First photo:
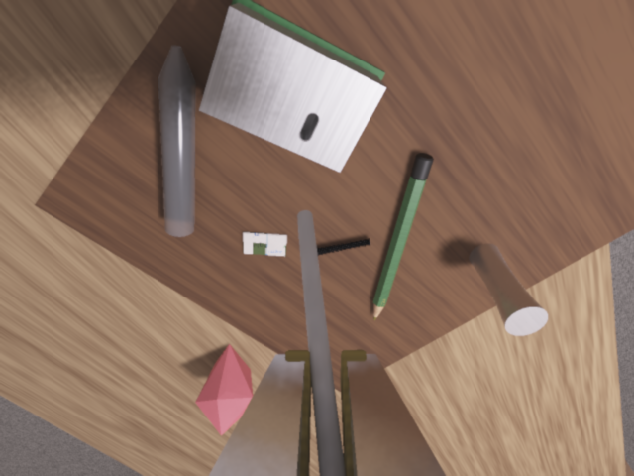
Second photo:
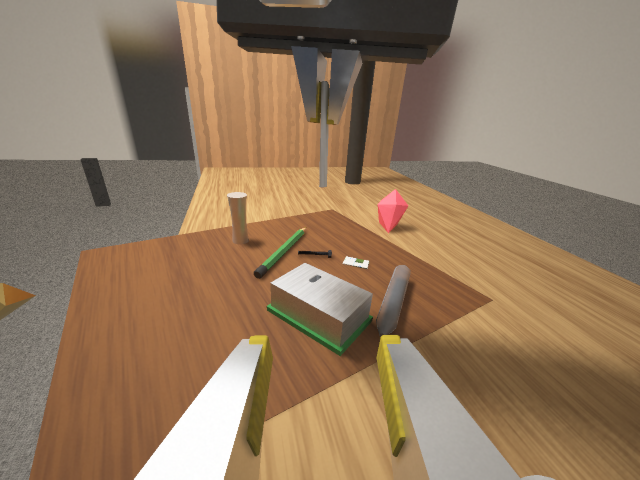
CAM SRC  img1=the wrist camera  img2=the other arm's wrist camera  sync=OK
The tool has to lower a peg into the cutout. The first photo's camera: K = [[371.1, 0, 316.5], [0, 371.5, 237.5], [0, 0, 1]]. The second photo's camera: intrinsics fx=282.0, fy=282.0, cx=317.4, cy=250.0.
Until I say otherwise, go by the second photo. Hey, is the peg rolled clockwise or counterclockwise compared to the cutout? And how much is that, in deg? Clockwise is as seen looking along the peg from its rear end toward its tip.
counterclockwise, 27°
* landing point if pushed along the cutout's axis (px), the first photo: [306, 133]
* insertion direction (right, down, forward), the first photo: [-0.02, -0.57, 0.82]
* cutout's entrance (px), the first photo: [308, 127]
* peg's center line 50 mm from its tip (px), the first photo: [321, 378]
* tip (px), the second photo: [323, 186]
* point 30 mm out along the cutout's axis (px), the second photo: [317, 250]

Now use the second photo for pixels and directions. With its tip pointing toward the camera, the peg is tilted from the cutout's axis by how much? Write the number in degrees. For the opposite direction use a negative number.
13

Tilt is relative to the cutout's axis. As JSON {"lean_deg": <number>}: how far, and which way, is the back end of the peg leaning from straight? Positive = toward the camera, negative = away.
{"lean_deg": -13}

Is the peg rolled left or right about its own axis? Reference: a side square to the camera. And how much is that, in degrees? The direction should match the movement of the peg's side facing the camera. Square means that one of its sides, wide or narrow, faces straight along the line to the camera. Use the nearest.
Hard to tell from this view: probably between 17° left and 11° right. I'd look again from closer, or from another side.
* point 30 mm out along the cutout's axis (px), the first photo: [309, 149]
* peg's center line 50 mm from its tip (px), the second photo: [324, 119]
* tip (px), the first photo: [305, 225]

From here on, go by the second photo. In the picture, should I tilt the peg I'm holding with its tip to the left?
Yes

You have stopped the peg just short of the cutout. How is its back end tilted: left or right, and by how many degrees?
Left, 2°
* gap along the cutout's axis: 86 mm
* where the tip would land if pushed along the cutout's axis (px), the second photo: [317, 276]

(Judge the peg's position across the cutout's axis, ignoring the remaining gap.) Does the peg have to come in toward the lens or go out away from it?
in

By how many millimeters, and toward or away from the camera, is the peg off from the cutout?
3 mm away from the camera.
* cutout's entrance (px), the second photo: [315, 278]

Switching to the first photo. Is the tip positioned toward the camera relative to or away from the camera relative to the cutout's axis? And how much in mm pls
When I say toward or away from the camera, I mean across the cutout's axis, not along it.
away, 3 mm

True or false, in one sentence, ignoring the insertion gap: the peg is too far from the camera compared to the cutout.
True, it is too far from the camera.
